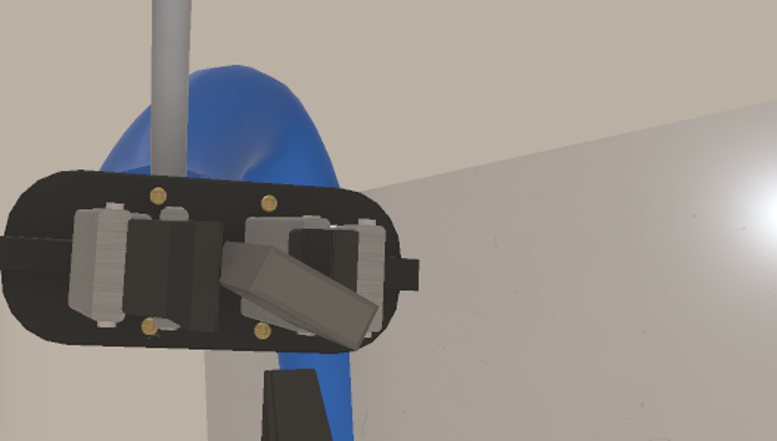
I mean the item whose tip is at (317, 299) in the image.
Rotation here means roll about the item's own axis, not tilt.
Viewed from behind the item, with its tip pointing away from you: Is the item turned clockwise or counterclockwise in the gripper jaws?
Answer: counterclockwise
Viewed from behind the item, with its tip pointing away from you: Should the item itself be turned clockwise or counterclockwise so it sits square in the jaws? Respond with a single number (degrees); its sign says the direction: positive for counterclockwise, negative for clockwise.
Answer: -25
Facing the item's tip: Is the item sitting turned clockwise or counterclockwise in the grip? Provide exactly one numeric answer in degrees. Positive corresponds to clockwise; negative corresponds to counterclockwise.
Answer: 25
